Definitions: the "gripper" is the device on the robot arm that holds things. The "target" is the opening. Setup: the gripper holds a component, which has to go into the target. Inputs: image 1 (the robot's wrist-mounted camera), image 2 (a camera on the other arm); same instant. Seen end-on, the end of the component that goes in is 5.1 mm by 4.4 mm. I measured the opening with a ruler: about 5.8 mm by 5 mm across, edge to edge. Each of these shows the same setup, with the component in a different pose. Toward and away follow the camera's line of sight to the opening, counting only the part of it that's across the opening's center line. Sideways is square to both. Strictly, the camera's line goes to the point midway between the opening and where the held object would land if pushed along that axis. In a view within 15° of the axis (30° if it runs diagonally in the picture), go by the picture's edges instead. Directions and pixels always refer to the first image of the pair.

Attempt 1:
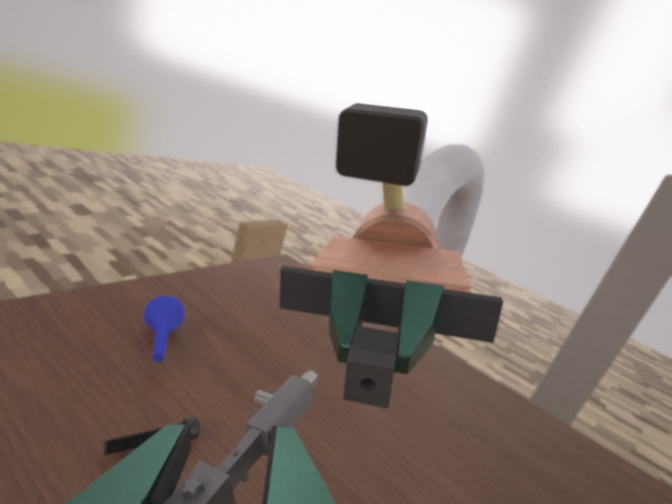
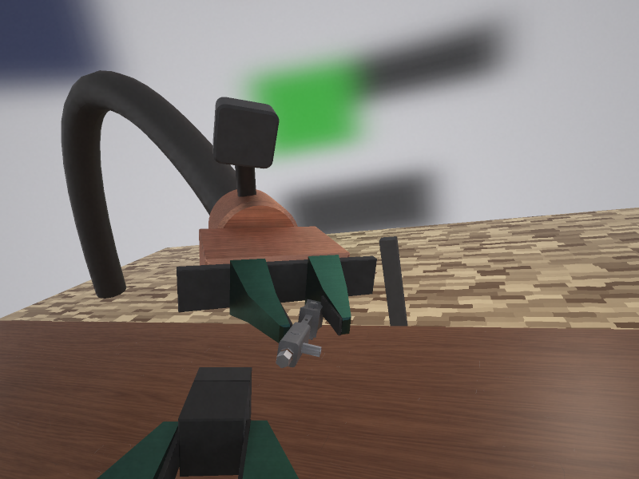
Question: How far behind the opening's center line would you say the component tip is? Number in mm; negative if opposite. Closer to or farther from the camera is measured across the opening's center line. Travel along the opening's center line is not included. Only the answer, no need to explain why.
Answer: -2.2

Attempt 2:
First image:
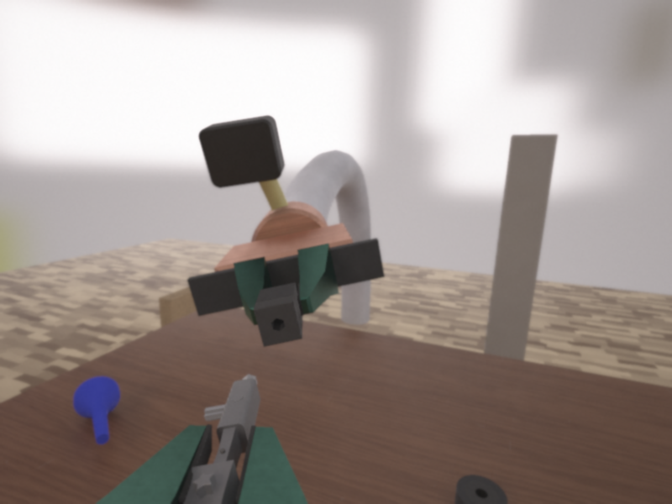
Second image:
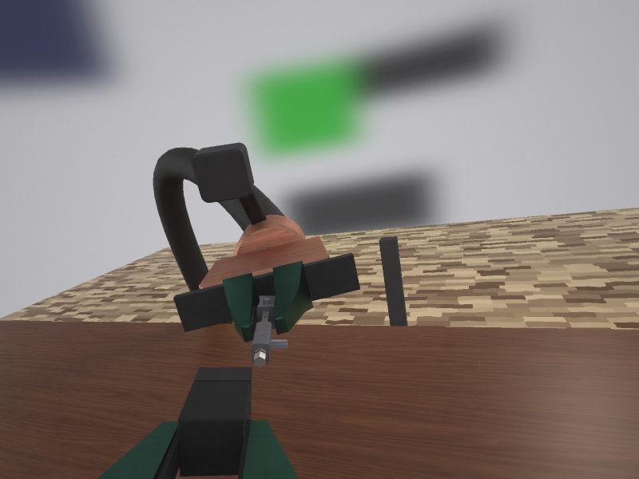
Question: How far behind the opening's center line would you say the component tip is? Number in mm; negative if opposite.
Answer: 9.2

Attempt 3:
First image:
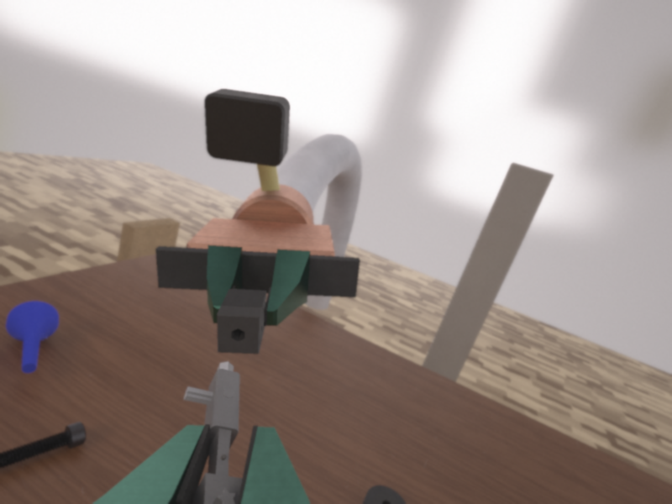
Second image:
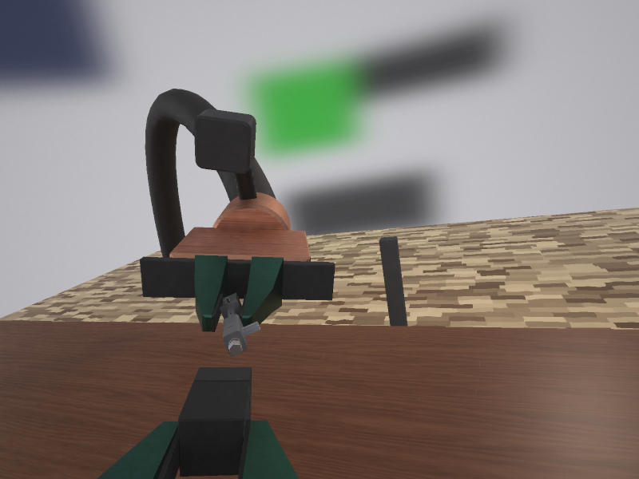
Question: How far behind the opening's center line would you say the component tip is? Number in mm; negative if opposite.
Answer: -1.4

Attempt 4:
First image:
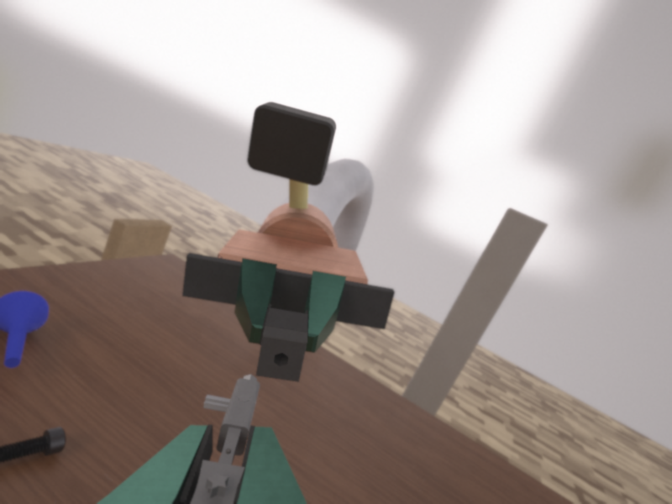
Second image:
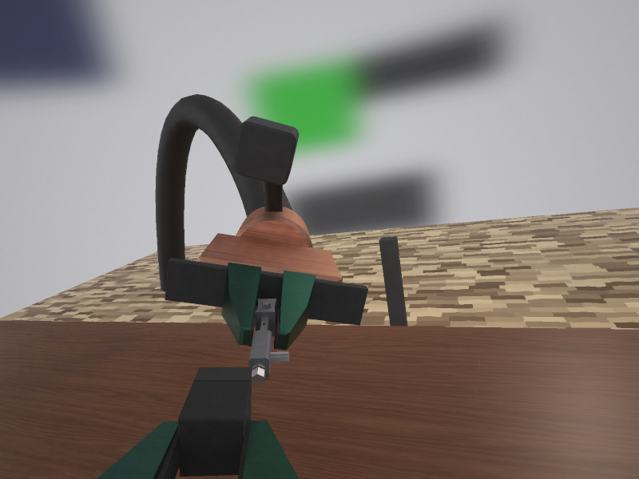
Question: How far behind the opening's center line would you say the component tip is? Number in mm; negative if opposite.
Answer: 3.3

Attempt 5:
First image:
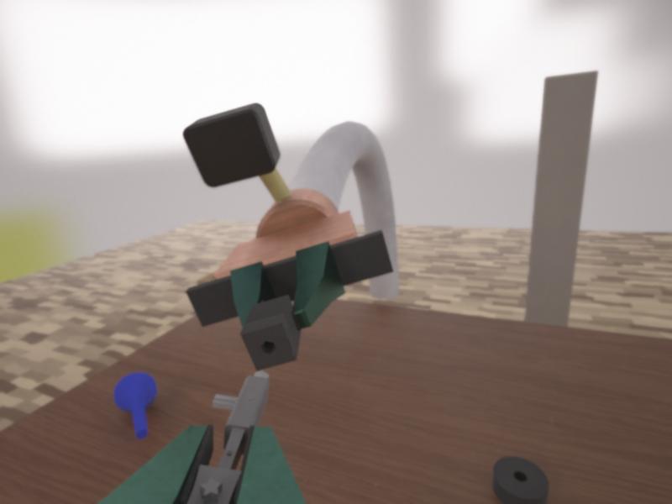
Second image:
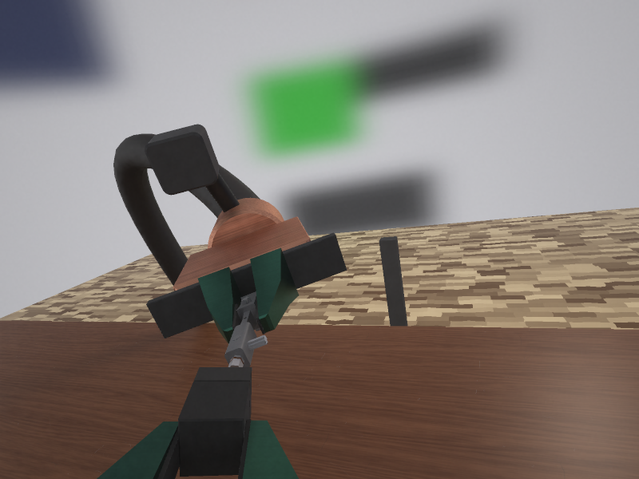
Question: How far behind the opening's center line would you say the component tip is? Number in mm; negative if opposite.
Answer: 2.0
